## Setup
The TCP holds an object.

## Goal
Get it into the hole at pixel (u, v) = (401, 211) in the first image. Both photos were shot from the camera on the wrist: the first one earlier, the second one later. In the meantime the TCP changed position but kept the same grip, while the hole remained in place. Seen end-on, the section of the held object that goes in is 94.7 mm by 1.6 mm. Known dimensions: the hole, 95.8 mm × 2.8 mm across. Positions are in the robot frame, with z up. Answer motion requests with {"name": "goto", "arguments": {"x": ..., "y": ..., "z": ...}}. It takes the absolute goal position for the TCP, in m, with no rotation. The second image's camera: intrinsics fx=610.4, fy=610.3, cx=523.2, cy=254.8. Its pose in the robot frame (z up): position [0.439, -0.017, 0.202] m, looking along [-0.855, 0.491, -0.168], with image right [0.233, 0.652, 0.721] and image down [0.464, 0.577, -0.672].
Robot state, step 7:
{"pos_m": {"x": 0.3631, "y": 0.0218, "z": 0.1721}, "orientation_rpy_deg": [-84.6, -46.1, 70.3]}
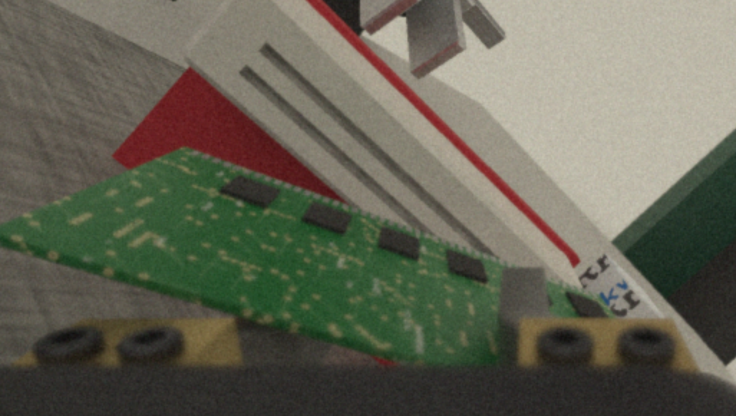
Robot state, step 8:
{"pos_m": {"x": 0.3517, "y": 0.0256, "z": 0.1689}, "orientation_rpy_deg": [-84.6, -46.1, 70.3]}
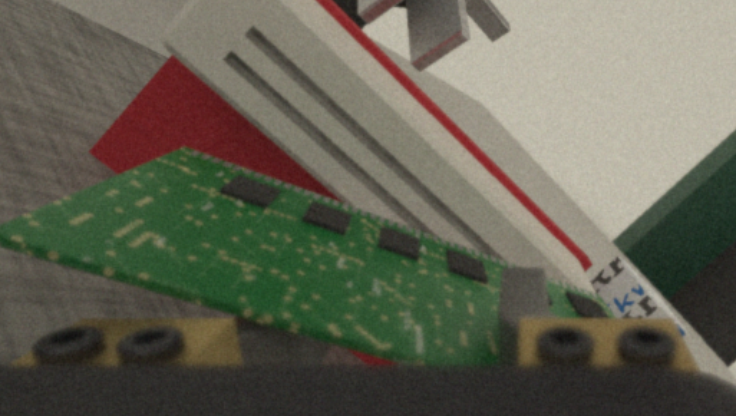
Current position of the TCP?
{"x": 0.3517, "y": 0.0256, "z": 0.1689}
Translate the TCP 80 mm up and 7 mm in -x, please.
{"name": "goto", "arguments": {"x": 0.3447, "y": 0.0256, "z": 0.2489}}
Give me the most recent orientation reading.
[-84.6, -46.1, 70.3]
